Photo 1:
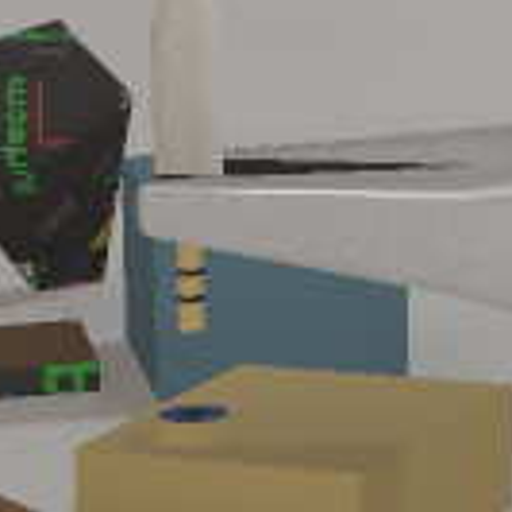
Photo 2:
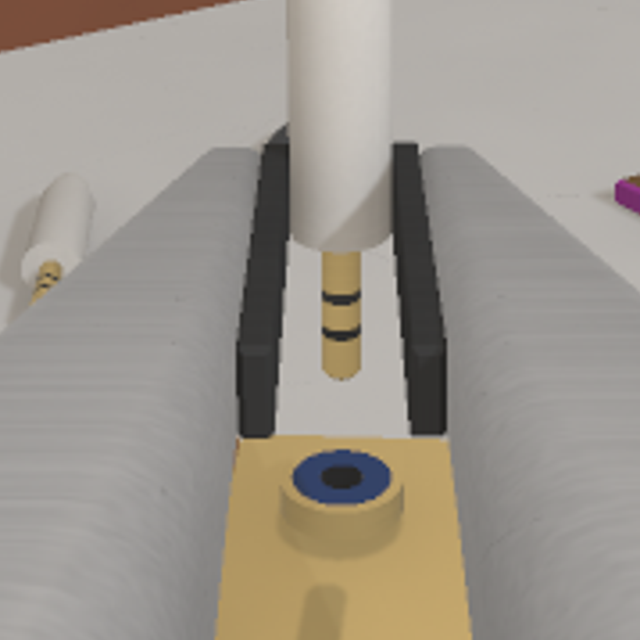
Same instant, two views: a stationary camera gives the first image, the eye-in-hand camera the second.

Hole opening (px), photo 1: (192, 413)
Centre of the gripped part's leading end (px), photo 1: (192, 332)
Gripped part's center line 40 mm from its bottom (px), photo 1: (185, 23)
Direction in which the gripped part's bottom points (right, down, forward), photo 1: [0.08, 0.92, 0.39]
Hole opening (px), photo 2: (341, 477)
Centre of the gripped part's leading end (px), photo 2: (341, 373)
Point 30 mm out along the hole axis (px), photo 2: (339, 177)
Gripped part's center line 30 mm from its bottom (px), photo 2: (339, 57)
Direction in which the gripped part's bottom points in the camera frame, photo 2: [0.01, 0.95, 0.33]
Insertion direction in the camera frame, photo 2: [0.01, 0.95, 0.33]
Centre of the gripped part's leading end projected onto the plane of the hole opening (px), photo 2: (342, 478)
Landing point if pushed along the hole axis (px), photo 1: (193, 413)

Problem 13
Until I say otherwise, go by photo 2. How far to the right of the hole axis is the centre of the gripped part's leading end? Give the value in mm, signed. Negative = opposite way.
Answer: 0.0

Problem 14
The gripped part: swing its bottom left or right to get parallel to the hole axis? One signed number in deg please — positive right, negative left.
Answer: 0
